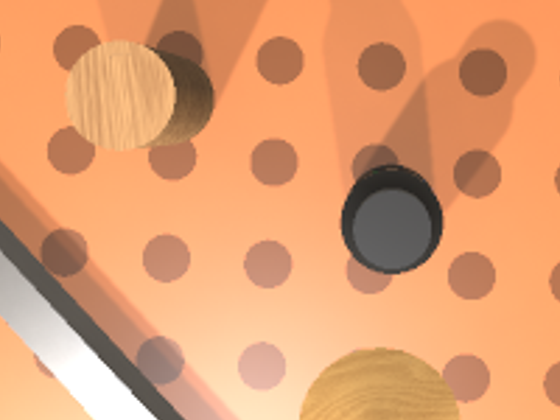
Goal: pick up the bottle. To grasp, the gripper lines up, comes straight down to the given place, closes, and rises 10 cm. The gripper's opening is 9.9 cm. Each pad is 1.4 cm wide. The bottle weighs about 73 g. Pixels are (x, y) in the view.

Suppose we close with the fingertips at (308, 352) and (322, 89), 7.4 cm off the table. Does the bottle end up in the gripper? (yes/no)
no
